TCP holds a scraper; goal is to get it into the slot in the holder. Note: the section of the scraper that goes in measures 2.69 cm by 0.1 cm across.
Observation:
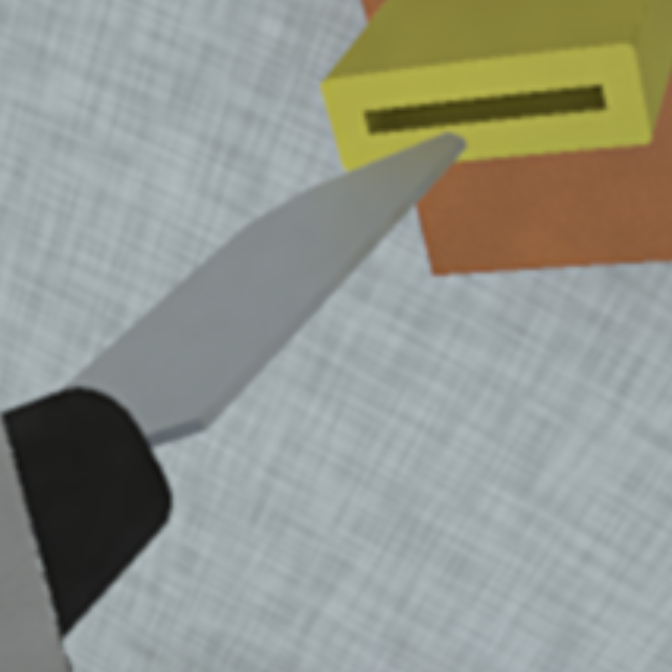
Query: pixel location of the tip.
(377, 162)
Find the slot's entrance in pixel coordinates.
(482, 109)
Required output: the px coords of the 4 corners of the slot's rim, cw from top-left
(362, 111), (602, 84), (607, 110), (369, 135)
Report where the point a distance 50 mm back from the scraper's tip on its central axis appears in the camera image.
(173, 359)
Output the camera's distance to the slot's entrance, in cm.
19.4 cm
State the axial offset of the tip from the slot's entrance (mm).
21.0 mm
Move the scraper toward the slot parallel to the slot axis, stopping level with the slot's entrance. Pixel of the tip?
(423, 91)
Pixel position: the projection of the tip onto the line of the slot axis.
(442, 183)
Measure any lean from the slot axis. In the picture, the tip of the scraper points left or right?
right
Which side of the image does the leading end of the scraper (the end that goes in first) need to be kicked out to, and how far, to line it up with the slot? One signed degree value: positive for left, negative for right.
5°
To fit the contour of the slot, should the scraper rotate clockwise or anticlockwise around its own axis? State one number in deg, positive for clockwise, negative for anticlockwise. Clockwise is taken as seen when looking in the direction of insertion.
16
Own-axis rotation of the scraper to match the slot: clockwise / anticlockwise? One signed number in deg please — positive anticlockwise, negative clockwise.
-16
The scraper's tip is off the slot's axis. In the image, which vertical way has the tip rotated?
Down
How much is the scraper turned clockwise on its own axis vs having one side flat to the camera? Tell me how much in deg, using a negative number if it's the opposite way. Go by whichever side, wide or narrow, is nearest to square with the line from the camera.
19
